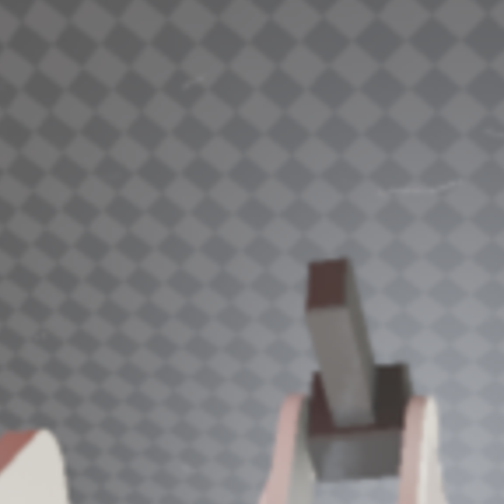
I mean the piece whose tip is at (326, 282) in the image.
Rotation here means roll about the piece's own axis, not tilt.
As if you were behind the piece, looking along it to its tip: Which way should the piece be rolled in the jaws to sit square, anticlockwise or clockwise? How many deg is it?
anticlockwise, 8°
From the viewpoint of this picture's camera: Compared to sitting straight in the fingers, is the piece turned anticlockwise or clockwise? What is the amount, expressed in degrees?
anticlockwise, 8°
